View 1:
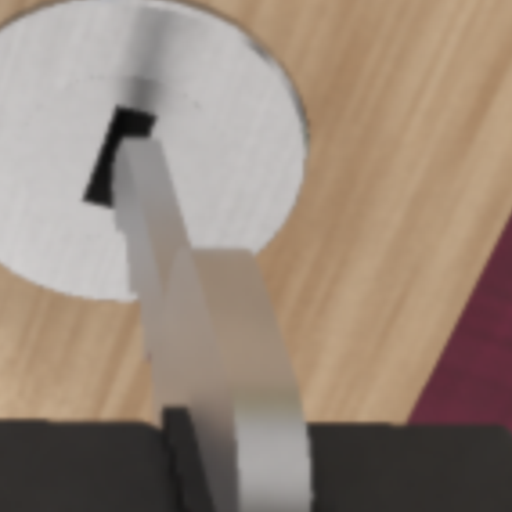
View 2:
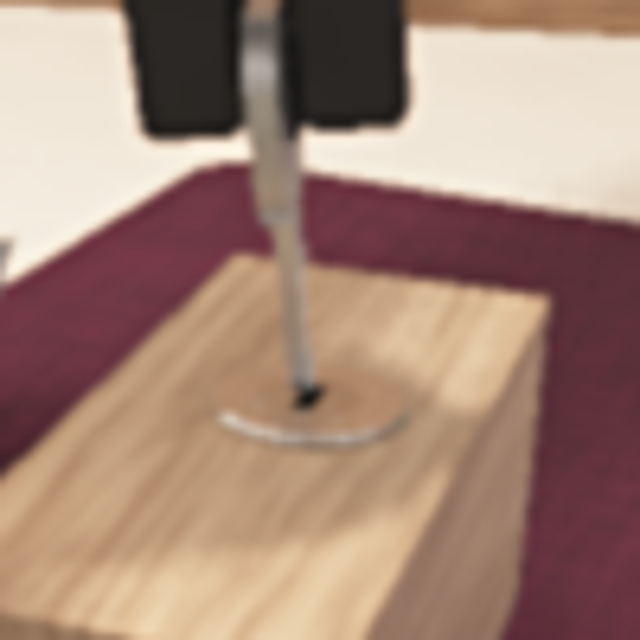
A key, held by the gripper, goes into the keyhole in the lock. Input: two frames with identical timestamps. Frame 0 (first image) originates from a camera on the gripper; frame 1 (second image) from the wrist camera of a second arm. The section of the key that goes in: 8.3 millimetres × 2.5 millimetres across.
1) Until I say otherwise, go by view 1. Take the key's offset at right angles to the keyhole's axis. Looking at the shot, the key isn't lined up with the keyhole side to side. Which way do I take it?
Left

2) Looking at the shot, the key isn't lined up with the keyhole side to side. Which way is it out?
Right

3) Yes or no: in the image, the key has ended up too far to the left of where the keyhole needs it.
No

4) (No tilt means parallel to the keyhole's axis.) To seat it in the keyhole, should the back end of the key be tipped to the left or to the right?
left

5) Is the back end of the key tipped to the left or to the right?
right

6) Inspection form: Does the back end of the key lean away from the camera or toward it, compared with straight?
The back end leans 6° toward the camera.

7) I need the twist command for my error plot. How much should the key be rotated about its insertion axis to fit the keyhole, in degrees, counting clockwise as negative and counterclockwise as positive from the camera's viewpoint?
-12°

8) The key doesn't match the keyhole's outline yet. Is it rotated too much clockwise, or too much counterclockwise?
It's rotated too much counterclockwise.
